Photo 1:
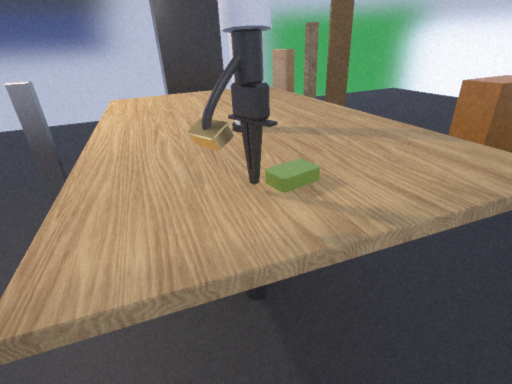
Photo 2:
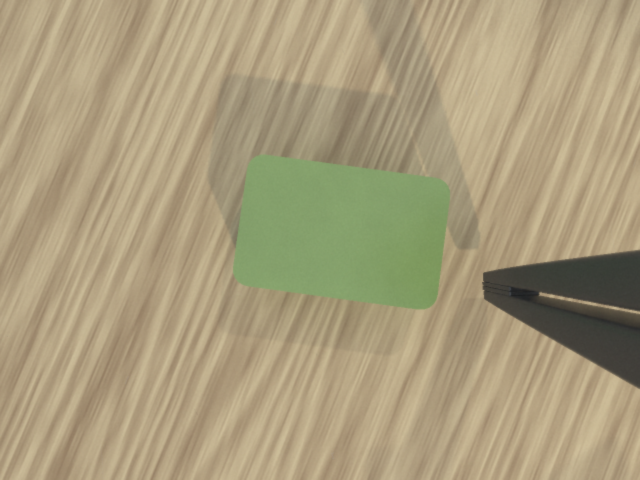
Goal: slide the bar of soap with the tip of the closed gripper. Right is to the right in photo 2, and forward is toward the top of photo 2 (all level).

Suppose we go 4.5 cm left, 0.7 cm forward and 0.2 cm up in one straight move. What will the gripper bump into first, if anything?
The bar of soap
